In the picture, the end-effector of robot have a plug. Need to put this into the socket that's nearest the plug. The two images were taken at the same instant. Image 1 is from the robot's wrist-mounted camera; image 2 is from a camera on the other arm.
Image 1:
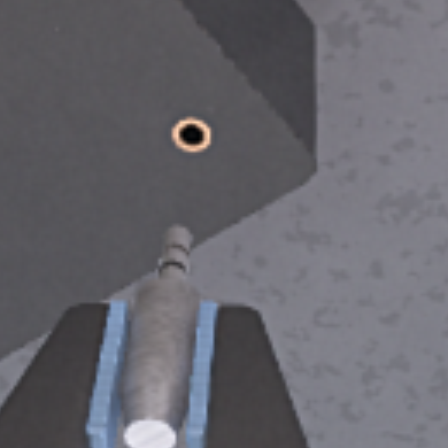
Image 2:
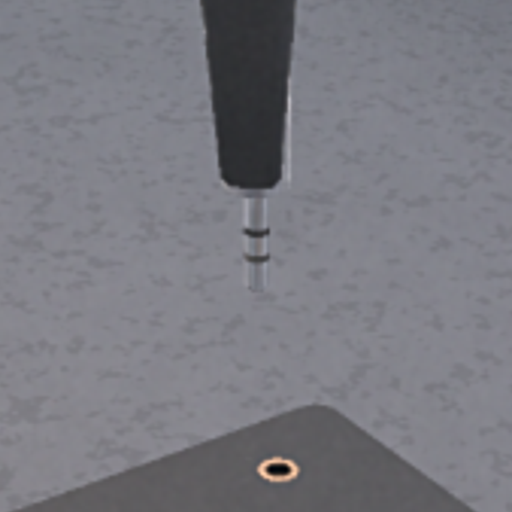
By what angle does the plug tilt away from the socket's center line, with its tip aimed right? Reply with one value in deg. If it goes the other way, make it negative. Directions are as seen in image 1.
0
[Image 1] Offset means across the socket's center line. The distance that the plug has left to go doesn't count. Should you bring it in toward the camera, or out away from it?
Out away from it
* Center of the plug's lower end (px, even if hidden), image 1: (178, 234)
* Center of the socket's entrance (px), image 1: (191, 135)
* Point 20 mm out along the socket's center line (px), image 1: (180, 215)
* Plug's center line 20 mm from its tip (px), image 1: (163, 337)
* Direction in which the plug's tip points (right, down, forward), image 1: [-0.01, -0.59, 0.81]
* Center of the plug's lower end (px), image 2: (256, 287)
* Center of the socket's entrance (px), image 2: (278, 470)
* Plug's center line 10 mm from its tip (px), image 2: (256, 214)
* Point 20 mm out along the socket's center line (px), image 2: (279, 345)
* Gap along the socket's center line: 28.2 mm
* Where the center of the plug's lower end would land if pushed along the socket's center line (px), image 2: (257, 467)
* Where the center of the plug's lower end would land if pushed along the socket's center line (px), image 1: (193, 117)
